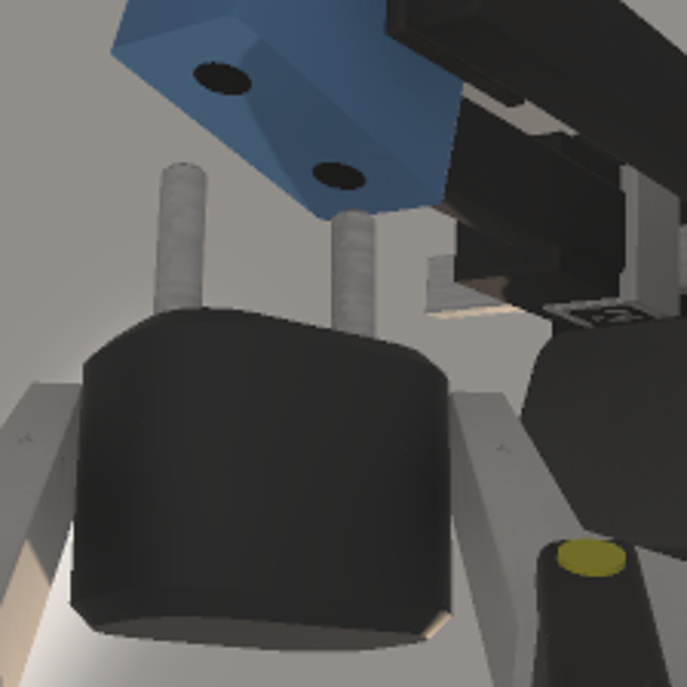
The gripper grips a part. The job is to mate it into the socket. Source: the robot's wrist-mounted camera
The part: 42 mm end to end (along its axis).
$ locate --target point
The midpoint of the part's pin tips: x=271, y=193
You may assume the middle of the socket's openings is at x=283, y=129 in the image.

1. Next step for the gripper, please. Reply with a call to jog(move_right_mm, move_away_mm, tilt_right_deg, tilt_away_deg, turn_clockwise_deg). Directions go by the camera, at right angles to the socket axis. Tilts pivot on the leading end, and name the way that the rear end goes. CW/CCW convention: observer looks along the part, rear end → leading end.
jog(-0.4, -0.4, -11, -2, 20)

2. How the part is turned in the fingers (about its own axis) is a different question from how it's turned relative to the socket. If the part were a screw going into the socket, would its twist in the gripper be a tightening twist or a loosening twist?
It would be a tightening twist of 31 degrees.

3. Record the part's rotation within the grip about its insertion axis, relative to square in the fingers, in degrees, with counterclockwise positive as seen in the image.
-31°

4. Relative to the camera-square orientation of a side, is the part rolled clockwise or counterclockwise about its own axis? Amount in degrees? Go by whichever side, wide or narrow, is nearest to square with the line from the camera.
clockwise, 31°
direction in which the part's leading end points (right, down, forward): [0.02, -0.93, 0.36]
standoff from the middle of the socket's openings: 6.9 mm
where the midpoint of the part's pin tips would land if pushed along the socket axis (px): x=287, y=132
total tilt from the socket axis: 12°
